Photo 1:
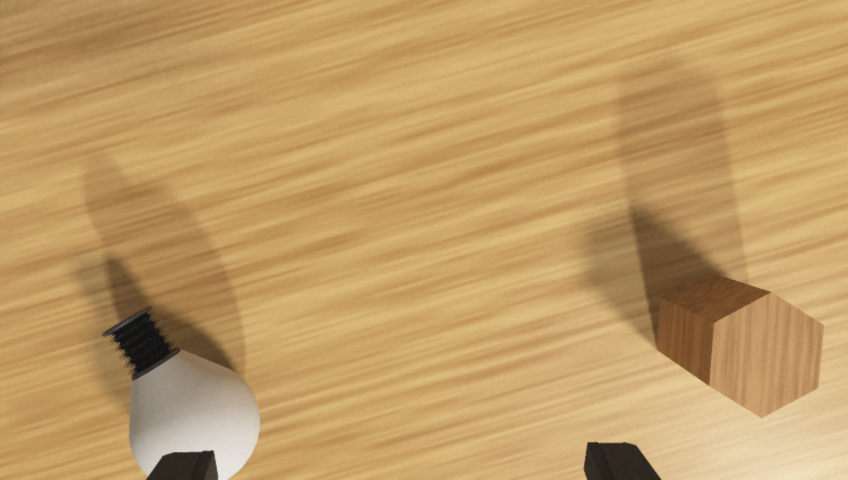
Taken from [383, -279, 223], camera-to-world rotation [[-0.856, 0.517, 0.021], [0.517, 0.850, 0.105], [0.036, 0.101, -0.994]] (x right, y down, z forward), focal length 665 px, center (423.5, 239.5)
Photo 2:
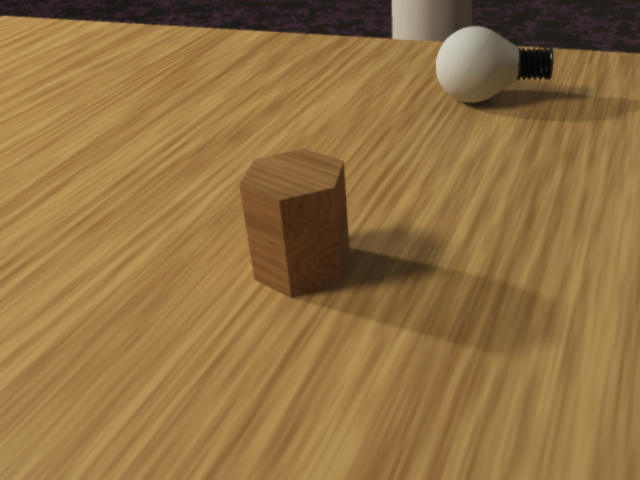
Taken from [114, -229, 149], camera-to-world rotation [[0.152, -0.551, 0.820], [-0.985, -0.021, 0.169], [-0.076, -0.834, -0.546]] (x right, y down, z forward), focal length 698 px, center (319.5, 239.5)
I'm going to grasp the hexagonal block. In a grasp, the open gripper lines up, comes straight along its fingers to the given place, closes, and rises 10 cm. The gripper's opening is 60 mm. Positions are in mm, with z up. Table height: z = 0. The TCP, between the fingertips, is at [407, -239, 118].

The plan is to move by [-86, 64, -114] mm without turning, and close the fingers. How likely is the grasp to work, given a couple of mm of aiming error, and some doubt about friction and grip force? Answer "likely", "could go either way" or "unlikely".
likely
